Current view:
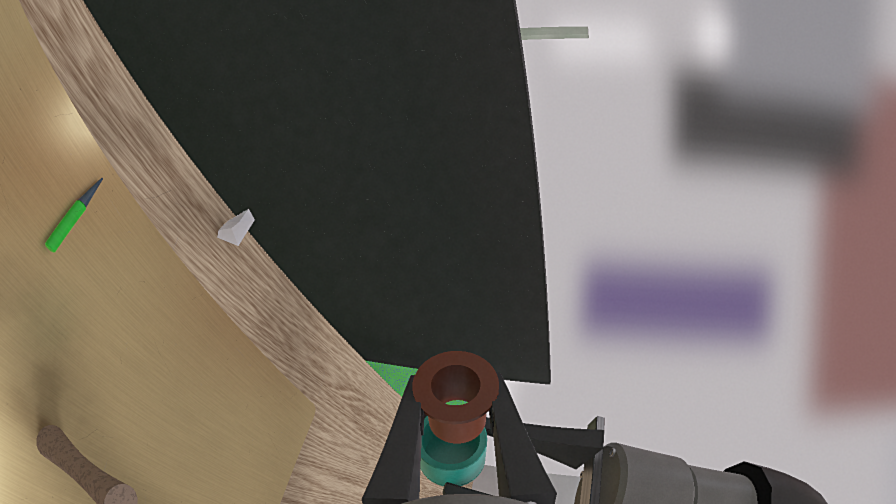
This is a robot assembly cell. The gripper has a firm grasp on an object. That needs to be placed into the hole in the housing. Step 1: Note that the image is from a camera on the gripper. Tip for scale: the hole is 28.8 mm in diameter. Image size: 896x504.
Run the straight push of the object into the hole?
No. Shift the object 3.4 mm left and 5.3 mm farther from the camera. Then push it straight in.
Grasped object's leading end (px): (457, 418)
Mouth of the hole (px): (450, 437)
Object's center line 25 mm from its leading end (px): (455, 386)
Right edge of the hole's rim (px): (480, 436)
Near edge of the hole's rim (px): (451, 464)
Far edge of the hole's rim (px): (449, 413)
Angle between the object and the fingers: 72 degrees
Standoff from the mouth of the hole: 29.1 mm
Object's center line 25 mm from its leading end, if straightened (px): (456, 387)
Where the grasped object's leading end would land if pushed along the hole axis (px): (458, 447)
